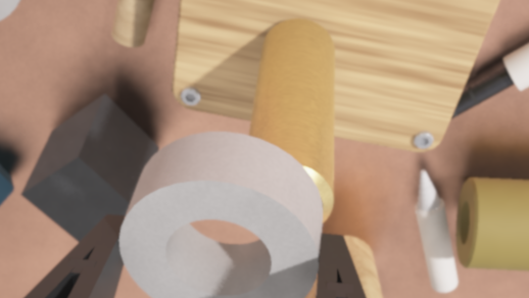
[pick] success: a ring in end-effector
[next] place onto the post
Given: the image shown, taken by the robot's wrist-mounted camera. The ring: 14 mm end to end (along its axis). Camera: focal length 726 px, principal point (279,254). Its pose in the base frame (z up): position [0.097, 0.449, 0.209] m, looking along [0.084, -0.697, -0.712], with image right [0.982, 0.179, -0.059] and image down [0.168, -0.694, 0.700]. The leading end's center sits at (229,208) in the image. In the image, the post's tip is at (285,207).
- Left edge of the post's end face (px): (248,202)
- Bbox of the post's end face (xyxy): [248, 177, 323, 234]
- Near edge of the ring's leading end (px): (236,132)
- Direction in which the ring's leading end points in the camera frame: [0.10, -0.70, 0.71]
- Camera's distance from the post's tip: 14.7 cm
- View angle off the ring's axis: 42 degrees
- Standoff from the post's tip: 2.8 mm
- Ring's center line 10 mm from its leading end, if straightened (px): (224,242)
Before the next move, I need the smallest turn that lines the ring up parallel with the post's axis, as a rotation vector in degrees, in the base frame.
[0, 2, 0]
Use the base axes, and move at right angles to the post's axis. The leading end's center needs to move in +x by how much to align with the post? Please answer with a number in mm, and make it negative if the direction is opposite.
11.1
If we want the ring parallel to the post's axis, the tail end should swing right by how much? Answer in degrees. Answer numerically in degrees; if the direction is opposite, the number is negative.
2
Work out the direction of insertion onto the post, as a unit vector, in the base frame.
[0.00, 0.00, -1.00]
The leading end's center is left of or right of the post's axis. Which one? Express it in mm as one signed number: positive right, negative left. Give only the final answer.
-11.1
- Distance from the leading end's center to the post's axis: 11.1 mm
